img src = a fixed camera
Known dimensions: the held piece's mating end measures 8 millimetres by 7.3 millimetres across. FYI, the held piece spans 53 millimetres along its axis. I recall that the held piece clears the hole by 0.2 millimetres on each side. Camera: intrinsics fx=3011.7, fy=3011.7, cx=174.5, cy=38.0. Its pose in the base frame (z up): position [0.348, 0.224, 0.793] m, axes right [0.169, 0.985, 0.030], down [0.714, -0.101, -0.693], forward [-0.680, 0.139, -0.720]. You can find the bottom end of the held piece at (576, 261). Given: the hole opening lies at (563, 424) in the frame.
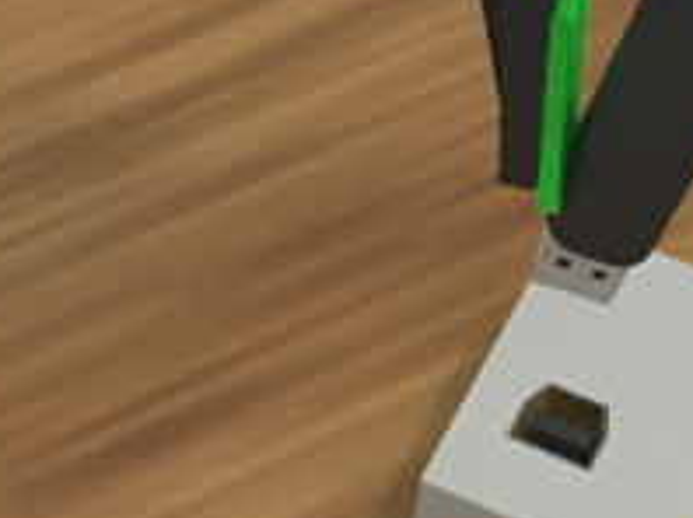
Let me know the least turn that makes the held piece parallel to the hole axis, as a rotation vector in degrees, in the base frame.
[2, -15, 0]
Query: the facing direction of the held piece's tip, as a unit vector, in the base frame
[-0.26, -0.04, -0.97]
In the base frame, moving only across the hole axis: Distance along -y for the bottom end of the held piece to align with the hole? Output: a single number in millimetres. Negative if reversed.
-1.5
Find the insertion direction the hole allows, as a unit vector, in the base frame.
[0.00, 0.00, -1.00]
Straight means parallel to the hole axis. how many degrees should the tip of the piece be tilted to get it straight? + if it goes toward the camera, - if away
+13°
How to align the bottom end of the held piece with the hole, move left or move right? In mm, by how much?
Right, 1.8 mm
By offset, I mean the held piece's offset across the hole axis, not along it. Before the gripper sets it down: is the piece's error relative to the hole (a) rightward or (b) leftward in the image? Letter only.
b
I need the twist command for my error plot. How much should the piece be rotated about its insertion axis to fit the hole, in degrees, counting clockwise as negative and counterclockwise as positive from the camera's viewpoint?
-11°
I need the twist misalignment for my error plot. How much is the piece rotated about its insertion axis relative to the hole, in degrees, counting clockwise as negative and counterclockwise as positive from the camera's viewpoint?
11°
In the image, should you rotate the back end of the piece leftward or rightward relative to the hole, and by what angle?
Leftward, 8°
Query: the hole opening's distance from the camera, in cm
31.2 cm
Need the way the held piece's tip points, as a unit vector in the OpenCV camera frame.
[-0.11, 0.49, 0.86]
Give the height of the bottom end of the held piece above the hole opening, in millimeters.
24.9 mm
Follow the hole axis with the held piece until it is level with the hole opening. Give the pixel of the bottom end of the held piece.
(545, 417)
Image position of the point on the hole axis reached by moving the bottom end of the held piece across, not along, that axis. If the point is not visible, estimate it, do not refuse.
(595, 268)
